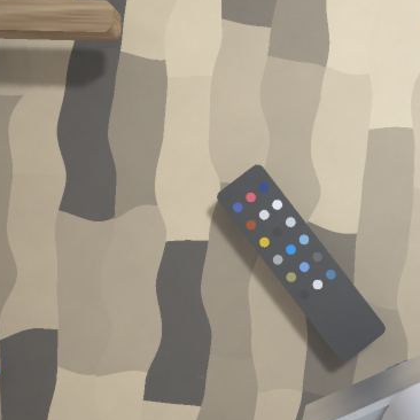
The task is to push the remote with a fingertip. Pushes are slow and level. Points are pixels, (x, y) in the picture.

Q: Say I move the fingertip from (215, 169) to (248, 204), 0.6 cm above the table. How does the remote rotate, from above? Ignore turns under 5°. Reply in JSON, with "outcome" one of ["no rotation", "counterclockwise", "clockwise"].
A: {"outcome": "no rotation"}
